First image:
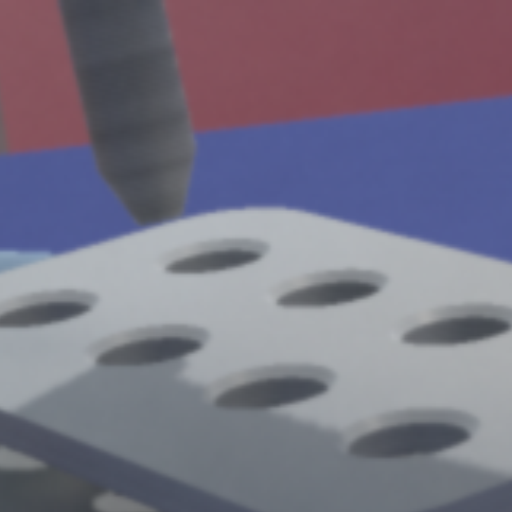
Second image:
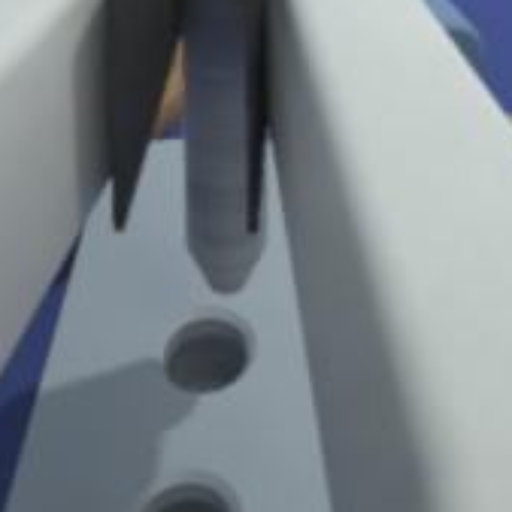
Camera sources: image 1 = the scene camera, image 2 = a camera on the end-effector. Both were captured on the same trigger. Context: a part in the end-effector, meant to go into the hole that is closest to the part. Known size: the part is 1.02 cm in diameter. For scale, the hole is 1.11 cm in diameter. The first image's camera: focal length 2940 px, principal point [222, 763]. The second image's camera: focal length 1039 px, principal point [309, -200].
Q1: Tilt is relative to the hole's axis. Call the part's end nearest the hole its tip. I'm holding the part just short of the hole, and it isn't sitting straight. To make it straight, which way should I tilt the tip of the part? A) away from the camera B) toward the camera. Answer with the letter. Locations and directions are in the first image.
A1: A
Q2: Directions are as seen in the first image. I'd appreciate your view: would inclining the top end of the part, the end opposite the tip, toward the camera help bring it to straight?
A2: Yes
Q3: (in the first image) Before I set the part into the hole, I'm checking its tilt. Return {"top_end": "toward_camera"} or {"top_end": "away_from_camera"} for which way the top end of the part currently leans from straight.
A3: {"top_end": "away_from_camera"}
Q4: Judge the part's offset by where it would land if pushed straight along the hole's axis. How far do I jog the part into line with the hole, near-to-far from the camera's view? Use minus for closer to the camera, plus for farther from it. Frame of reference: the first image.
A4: -1.1 mm
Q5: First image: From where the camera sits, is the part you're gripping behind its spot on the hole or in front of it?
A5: Behind
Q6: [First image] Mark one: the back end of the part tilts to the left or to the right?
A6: left
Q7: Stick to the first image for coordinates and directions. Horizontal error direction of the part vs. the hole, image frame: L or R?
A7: R
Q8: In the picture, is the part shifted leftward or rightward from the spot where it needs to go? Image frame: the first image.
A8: It's shifted rightward.
